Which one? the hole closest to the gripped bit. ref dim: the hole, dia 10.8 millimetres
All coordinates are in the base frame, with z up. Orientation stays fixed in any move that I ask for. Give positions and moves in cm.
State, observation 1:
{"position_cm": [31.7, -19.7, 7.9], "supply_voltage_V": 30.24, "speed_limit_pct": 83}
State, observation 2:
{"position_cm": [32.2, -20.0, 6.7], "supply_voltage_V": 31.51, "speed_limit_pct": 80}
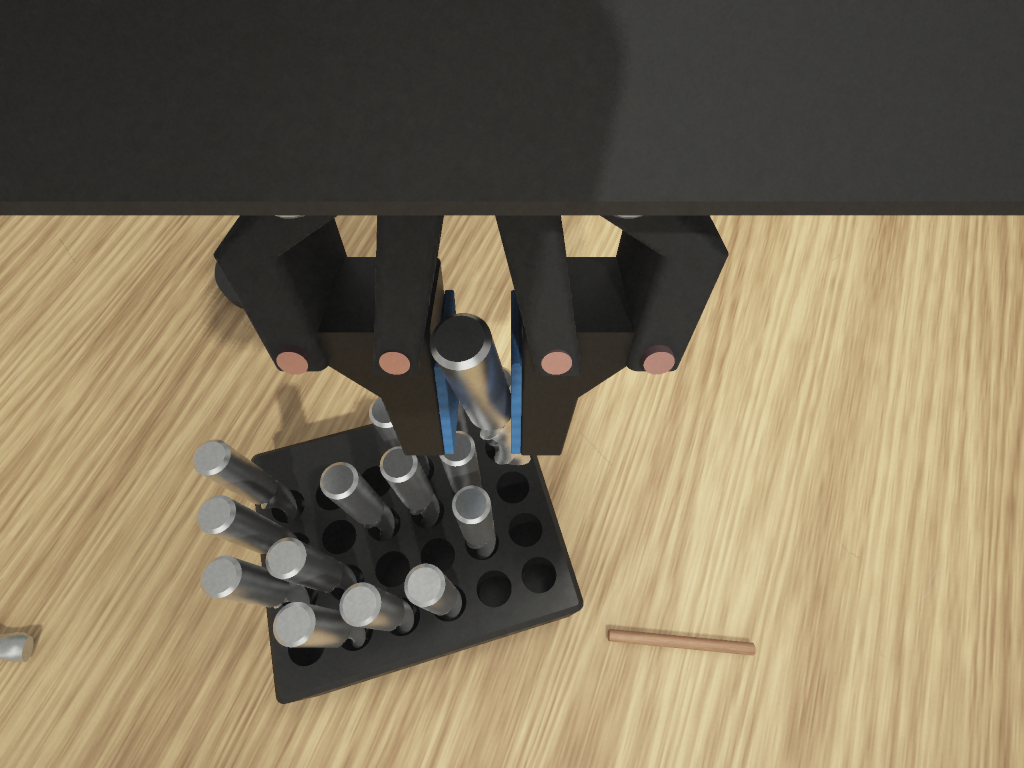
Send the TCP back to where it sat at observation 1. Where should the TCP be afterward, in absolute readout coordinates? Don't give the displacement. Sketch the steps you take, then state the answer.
Now at [32.2, -20.0, 6.7]
Move by [-0.5, 0.3, 1.2]
x: 32.2 - 0.5 = 31.7
y: -20.0 + 0.3 = -19.7
z: 6.7 + 1.2 = 7.9
Answer: [31.7, -19.7, 7.9]
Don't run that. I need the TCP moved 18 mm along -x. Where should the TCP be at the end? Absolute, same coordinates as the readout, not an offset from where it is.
[30.4, -20.0, 6.7]
